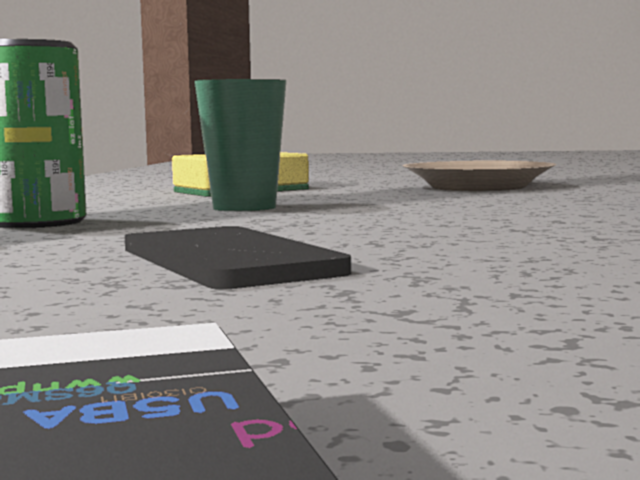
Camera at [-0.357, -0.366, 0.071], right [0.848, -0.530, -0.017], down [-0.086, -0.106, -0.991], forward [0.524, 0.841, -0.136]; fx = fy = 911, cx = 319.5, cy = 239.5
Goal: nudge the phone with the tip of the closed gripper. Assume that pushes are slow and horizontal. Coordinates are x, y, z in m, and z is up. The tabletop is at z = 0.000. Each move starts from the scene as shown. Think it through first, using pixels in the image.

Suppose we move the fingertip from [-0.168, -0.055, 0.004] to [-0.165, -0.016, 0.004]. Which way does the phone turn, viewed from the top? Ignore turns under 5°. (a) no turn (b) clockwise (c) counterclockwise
Center of mass: [227, 252]
Path: [312, 279] to [271, 266]
Looking along the push, its line passes 0.001 m right of the center of mass.
That leaves almost no lever to turn it.
Answer: a

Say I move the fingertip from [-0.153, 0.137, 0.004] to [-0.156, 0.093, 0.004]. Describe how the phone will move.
Center of mass: [227, 252]
Path: [163, 231] to [188, 239]
Looking along the push, its line passes 0.001 m left of the center of mass.
That leaves almost no lever to turn it.
Answer: It slides along with almost no turn.

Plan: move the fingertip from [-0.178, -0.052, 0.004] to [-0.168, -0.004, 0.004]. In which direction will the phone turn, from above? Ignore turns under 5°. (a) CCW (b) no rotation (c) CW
Center of mass: [227, 252]
Path: [286, 281] to [251, 263]
Looking along the push, its line passes 0.001 m right of the center of mass.
That leaves almost no lever to turn it.
Answer: b

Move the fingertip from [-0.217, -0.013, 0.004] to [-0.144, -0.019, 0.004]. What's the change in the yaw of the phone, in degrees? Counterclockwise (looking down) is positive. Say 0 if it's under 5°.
Center of mass: [227, 252]
Path: [158, 278] to [314, 262]
Looking along the push, its line passes 0.052 m right of the center of mass.
Pushing on the right turns it counterclockwise.
Answer: 35

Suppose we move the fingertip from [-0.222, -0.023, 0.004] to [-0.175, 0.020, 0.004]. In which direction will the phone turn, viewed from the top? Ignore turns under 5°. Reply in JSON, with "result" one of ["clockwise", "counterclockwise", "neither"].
Center of mass: [227, 252]
Path: [156, 283] to [215, 259]
Looking along the push, its line passes 0.002 m right of the center of mass.
The fingertip meets that side 47° from head-on, so it slides along it, and the force ends up right of the center of mass.
That turns it counterclockwise.
Answer: {"result": "counterclockwise"}

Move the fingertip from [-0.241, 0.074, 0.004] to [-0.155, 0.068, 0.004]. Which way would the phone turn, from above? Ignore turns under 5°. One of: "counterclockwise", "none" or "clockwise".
Center of mass: [227, 252]
Path: [44, 258] to [210, 244]
Looking along the push, its line passes 0.033 m left of the center of mass.
Pushing on the left turns it clockwise.
Answer: clockwise
